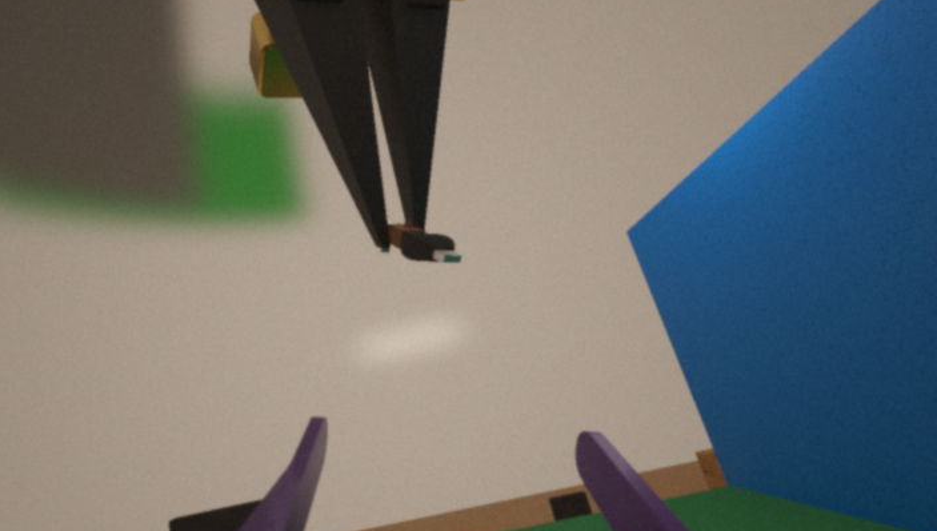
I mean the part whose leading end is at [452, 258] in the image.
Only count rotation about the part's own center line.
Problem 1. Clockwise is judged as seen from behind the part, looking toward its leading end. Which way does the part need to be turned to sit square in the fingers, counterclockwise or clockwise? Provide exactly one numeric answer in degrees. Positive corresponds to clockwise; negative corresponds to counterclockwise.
+13
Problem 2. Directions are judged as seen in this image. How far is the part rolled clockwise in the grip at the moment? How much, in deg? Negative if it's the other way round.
+13
